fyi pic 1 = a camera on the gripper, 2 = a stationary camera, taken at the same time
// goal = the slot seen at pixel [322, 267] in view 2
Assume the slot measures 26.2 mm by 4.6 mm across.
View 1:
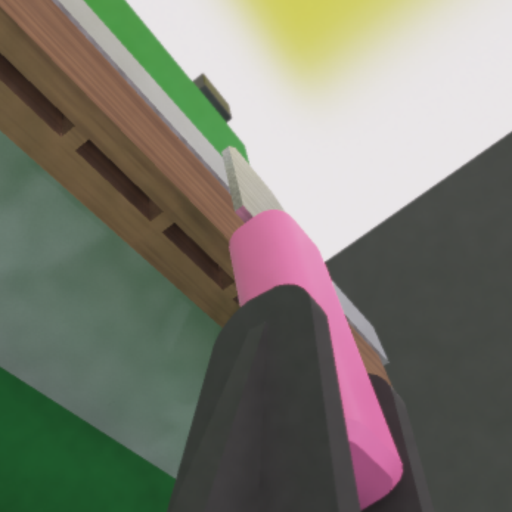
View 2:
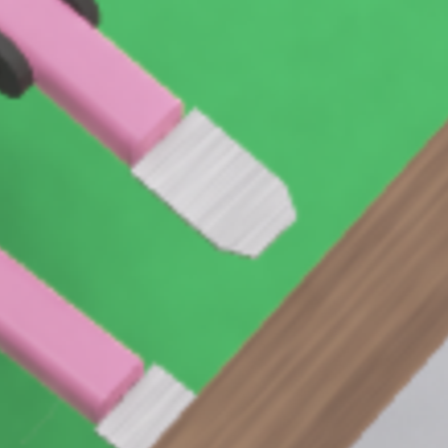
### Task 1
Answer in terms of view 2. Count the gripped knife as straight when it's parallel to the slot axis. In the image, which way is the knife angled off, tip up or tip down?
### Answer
Tip down
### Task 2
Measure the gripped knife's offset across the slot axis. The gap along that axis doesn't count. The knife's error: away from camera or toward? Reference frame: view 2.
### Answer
Toward the camera.
